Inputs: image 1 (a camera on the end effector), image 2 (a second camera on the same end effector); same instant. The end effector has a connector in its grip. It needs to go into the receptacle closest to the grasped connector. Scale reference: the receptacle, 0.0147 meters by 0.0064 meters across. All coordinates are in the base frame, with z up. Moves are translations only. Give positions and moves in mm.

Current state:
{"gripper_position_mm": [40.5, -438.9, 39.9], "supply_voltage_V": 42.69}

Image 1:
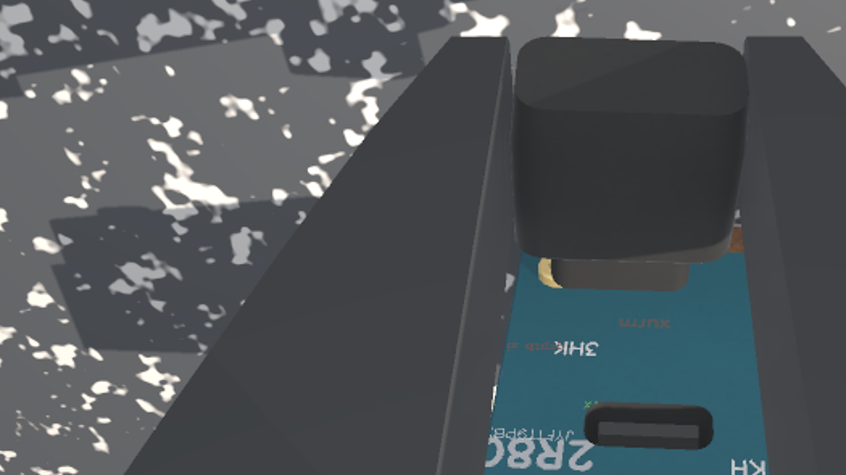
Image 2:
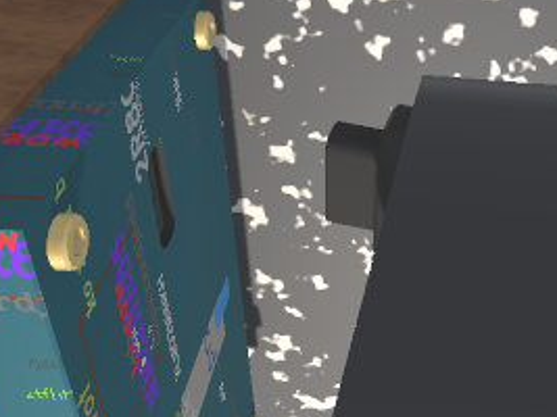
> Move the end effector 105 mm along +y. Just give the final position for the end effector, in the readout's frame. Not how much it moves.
[40.5, -333.9, 39.9]
